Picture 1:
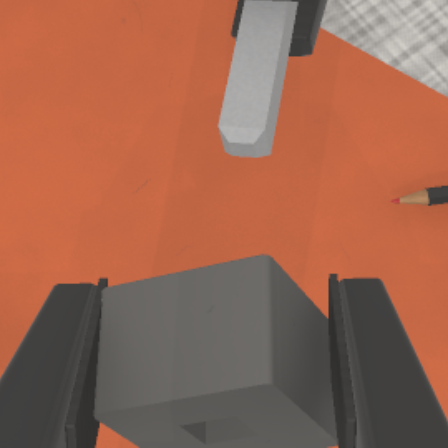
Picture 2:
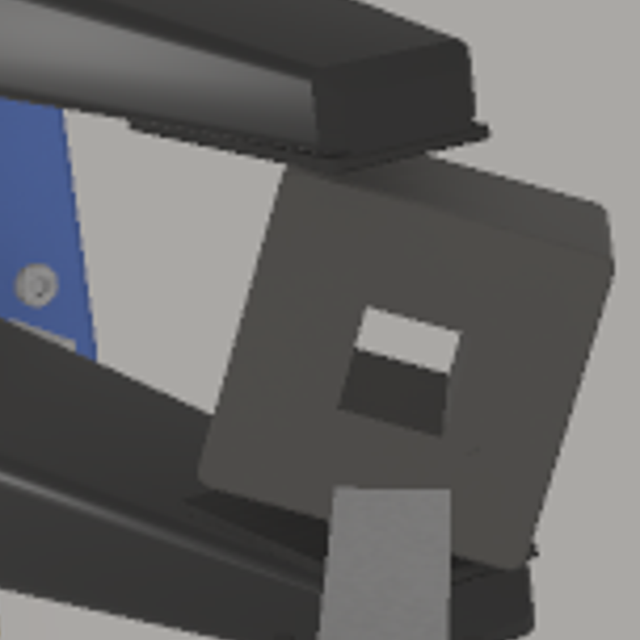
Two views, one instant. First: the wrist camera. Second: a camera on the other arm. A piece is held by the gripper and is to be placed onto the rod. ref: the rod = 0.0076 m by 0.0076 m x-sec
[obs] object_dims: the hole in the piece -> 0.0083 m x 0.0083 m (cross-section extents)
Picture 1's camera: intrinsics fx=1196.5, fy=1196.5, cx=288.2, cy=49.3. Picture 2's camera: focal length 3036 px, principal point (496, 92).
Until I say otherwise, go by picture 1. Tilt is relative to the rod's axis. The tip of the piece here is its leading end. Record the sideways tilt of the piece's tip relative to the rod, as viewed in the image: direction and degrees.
Left, 10°
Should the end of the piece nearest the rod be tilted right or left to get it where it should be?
right
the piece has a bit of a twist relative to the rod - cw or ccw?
ccw
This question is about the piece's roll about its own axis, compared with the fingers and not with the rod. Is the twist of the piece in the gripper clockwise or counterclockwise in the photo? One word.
counterclockwise
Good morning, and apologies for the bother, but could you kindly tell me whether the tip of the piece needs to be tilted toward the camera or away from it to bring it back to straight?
Toward
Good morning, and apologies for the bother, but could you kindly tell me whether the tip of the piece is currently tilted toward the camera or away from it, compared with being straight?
Away
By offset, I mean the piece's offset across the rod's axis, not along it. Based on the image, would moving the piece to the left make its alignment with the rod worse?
No
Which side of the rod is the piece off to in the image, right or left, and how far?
Right, 1.3 mm
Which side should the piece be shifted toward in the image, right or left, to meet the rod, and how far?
Left, 1.3 mm
